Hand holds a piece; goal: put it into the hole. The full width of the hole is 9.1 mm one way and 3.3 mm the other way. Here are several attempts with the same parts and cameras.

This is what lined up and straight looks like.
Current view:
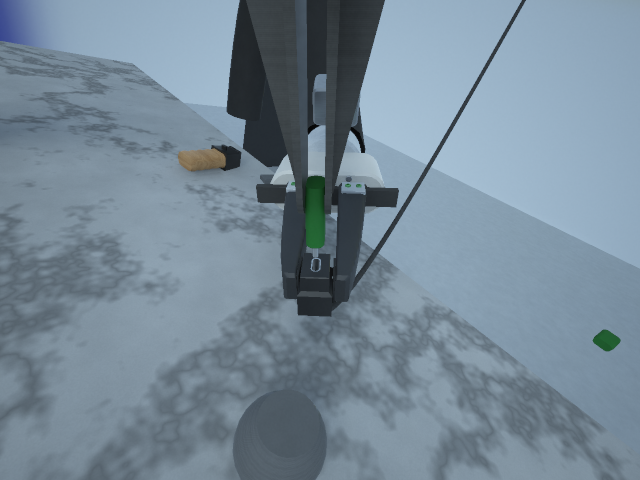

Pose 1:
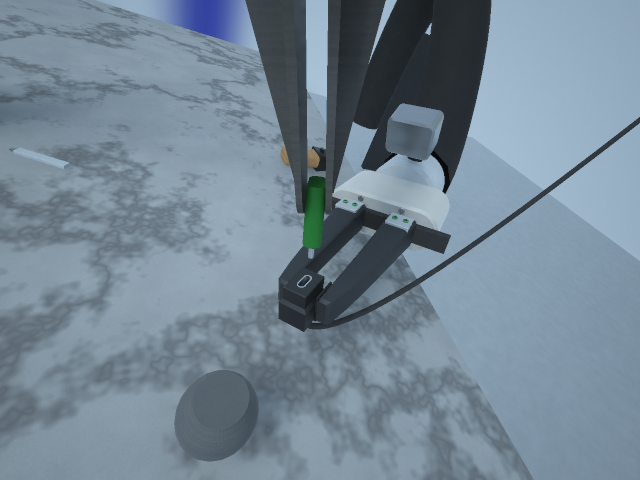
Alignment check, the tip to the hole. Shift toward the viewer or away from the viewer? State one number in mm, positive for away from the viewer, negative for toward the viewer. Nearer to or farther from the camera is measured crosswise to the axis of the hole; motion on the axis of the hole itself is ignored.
5.1
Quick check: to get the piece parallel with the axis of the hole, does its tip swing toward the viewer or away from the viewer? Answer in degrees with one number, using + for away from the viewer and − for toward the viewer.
3
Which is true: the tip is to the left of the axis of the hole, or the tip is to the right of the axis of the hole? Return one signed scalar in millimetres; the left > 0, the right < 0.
-2.0
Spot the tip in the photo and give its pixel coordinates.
(311, 253)
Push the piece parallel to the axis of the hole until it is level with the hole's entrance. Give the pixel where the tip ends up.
(308, 288)

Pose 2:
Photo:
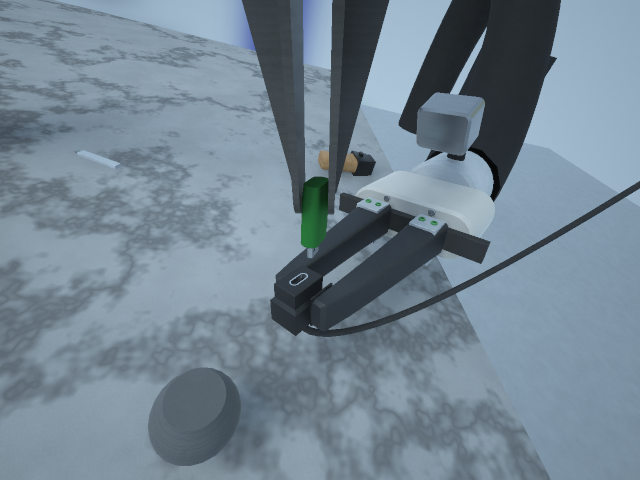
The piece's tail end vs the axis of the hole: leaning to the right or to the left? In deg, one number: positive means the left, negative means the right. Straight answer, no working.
-2
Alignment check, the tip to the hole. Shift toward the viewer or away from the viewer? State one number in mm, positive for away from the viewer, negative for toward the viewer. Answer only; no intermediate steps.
-4.4
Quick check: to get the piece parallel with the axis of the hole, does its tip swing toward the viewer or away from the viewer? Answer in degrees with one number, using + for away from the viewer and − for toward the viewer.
1
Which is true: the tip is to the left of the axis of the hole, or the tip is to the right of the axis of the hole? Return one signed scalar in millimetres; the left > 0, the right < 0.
-6.2
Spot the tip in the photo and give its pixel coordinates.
(312, 253)
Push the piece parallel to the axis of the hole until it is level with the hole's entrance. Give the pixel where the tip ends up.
(312, 273)

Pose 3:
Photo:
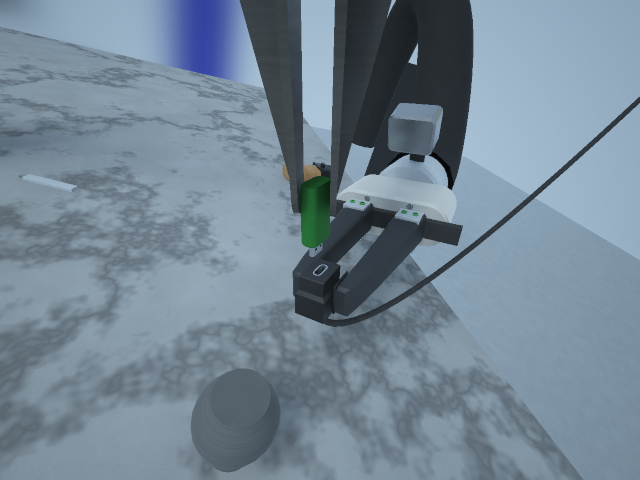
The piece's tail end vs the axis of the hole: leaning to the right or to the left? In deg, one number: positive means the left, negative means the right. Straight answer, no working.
1
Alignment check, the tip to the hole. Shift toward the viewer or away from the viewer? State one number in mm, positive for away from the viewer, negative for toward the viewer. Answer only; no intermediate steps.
4.6
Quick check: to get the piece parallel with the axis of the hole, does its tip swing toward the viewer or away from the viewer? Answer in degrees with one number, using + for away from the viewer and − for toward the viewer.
-5
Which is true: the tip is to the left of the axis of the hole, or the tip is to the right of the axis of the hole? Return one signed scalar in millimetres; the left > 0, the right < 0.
2.3
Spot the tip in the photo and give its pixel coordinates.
(316, 252)
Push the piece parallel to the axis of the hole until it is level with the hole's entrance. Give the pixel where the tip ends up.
(315, 275)

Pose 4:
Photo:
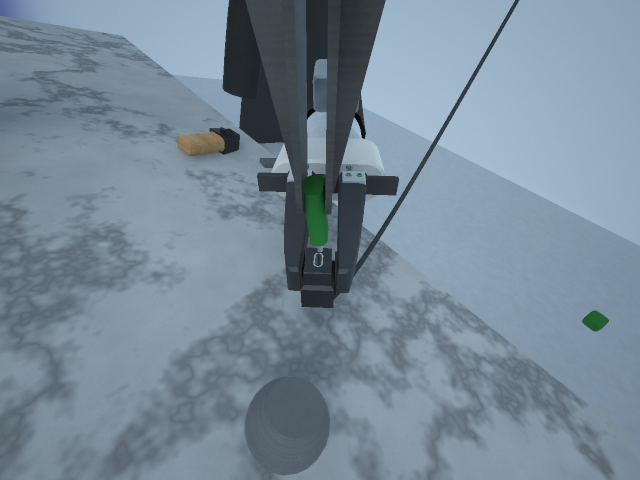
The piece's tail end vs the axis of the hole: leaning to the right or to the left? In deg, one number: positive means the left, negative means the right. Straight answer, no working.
5
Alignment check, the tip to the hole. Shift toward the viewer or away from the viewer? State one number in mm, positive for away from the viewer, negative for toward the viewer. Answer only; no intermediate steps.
0.9
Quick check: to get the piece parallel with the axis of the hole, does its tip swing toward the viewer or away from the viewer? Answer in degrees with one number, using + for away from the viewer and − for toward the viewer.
-7
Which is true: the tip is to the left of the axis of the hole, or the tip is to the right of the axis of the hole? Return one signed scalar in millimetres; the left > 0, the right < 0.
-1.0
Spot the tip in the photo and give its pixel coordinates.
(320, 246)
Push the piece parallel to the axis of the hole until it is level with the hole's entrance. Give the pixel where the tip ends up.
(320, 260)

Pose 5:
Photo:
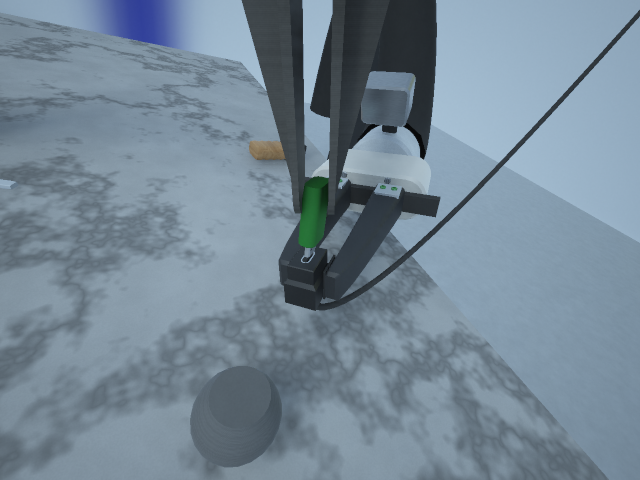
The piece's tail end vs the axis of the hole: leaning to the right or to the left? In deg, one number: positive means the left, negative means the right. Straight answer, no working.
-6
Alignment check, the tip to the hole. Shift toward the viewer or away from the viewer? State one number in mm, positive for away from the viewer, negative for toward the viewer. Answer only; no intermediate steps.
3.5
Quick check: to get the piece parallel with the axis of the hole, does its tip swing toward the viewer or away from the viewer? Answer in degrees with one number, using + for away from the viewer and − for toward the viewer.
1
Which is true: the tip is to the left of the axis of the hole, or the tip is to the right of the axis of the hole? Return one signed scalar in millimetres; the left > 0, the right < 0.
-0.8
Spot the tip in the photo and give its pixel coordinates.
(309, 252)
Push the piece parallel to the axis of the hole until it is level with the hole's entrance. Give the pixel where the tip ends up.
(309, 261)

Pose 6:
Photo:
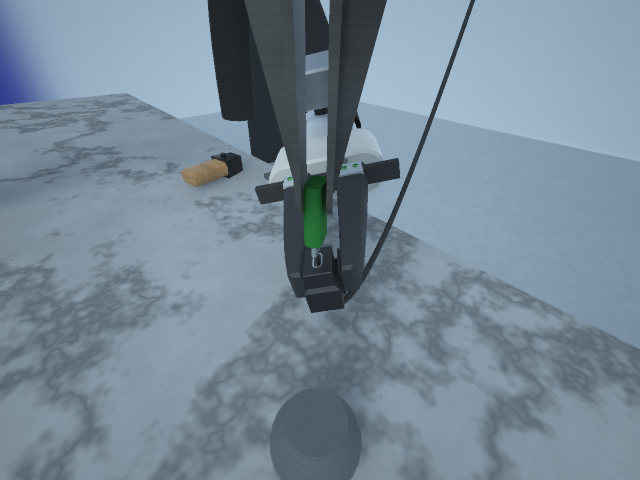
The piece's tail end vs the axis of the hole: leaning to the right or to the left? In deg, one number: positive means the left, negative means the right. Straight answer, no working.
-14
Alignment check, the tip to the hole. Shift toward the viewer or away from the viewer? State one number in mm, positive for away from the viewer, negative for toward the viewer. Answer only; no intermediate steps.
-1.5
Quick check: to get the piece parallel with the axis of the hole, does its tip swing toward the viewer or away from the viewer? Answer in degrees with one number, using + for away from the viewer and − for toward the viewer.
1
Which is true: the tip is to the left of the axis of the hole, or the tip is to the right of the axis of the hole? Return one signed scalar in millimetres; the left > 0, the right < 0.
-0.3
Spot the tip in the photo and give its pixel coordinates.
(315, 252)
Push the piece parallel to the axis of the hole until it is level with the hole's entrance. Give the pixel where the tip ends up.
(317, 258)

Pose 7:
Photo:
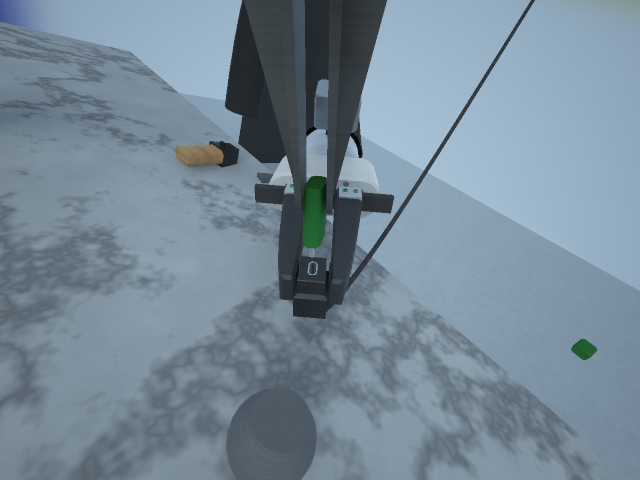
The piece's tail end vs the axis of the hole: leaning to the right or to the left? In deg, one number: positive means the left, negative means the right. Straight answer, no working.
1
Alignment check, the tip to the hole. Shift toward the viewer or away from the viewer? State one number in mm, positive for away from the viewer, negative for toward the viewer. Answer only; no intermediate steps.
2.5
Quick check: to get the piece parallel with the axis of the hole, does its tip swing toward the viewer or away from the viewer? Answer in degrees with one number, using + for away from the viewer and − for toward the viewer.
0
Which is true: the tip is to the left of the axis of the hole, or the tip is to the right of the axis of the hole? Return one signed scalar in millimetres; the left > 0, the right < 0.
0.1
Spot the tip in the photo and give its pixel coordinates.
(313, 252)
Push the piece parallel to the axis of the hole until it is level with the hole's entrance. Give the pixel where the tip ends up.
(312, 271)
